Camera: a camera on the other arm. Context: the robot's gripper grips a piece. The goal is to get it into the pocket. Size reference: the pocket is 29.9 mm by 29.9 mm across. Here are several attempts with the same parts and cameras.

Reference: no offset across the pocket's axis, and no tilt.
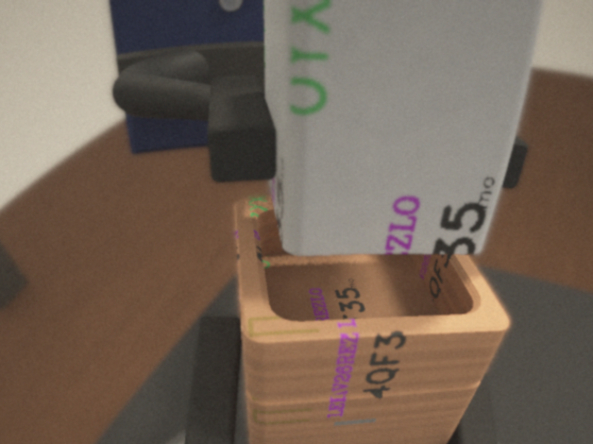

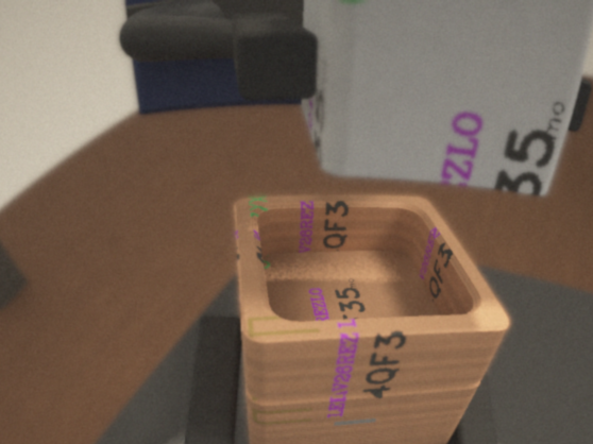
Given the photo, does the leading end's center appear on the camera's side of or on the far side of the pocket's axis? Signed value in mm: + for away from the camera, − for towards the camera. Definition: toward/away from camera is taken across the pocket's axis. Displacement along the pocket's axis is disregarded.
-2
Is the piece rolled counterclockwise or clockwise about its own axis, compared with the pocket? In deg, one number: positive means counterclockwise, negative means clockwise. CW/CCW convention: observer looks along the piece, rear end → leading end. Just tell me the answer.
-4

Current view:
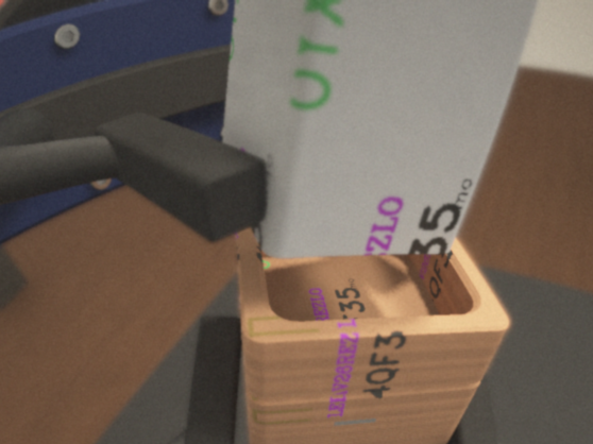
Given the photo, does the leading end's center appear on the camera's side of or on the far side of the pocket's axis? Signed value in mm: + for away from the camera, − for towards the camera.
-2
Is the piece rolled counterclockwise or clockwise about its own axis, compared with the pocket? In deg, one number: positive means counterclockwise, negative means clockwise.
+11

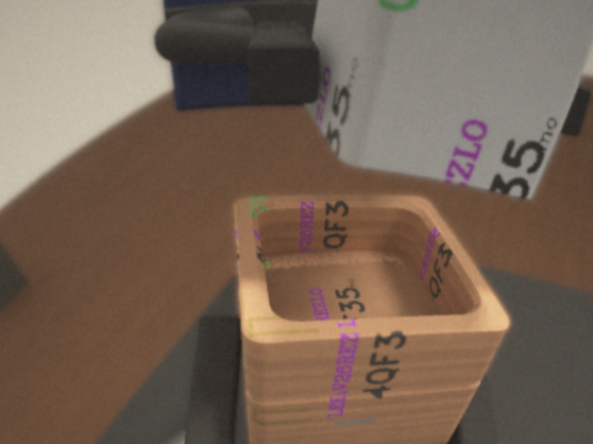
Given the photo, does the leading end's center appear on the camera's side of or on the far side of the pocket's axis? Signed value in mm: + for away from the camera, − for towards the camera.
+2
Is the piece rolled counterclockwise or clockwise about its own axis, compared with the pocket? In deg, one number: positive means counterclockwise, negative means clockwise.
+1

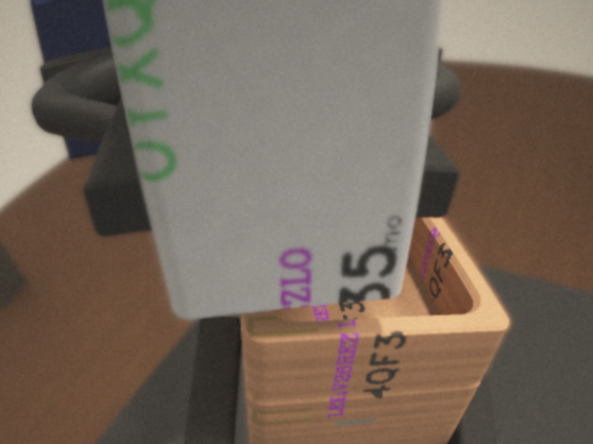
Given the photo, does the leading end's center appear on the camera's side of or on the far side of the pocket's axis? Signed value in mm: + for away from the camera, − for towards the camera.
-9
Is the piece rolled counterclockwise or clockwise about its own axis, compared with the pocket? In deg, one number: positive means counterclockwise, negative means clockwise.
+1

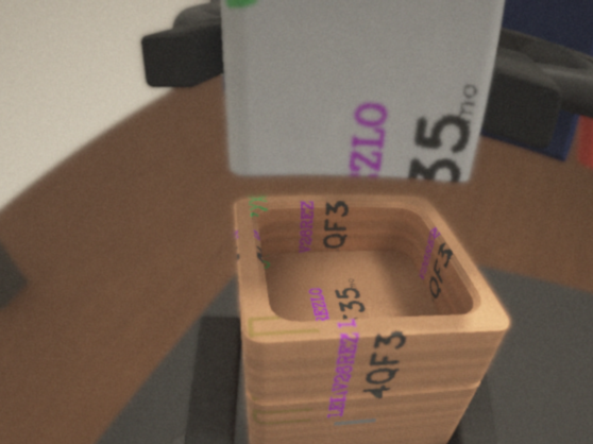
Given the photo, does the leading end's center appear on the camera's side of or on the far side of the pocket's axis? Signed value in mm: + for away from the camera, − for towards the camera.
-3
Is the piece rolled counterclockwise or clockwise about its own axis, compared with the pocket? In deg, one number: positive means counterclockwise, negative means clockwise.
-2

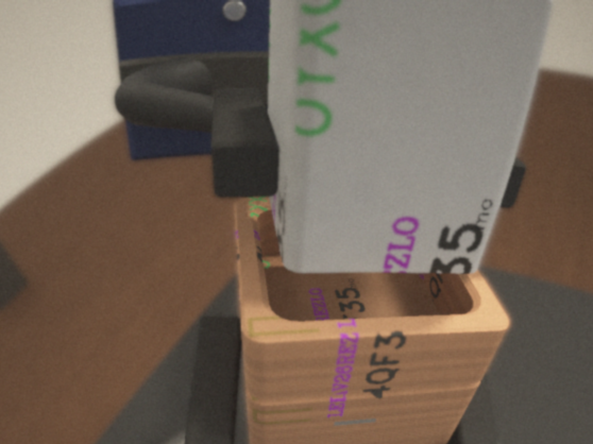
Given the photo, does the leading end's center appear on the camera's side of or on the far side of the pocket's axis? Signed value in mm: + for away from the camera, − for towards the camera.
-1
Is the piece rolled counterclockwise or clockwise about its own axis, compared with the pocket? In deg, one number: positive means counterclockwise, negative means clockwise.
0

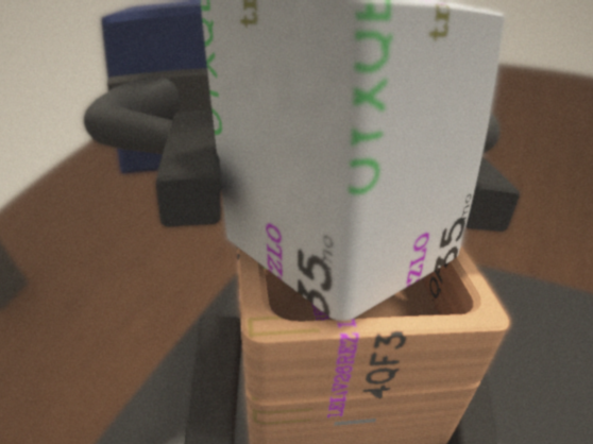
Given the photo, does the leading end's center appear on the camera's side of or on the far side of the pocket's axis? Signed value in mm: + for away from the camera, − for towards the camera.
-1
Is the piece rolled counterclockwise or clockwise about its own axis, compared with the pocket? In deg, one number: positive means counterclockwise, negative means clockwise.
+32
